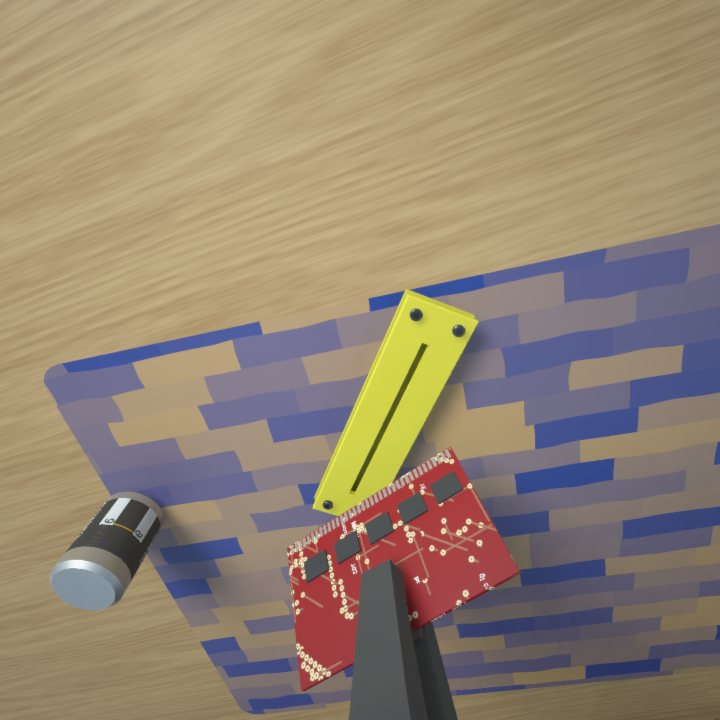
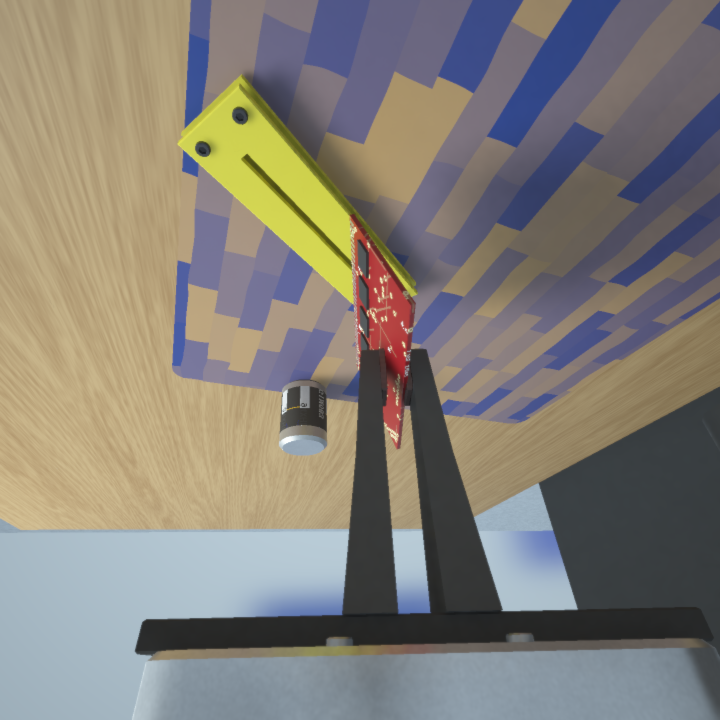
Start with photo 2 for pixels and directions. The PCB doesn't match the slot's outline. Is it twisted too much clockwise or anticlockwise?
clockwise
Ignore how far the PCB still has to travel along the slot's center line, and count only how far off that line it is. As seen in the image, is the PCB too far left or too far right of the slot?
Too far right
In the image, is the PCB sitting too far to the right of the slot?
Yes
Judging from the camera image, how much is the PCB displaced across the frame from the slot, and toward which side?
12.5 mm toward the right
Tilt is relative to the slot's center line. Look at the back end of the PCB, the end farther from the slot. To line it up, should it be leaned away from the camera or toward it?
Away
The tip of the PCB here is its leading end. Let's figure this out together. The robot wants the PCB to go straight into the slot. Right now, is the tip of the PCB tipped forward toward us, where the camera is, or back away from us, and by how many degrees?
Back away from us, 6.6 degrees.
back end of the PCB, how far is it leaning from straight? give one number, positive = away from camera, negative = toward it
-6.6°
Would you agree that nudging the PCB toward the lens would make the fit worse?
No
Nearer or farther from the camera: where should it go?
nearer
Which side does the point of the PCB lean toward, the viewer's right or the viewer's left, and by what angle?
The viewer's left, 16.8°
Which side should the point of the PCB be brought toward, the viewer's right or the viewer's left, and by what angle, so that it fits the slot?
The viewer's right, 16.8°
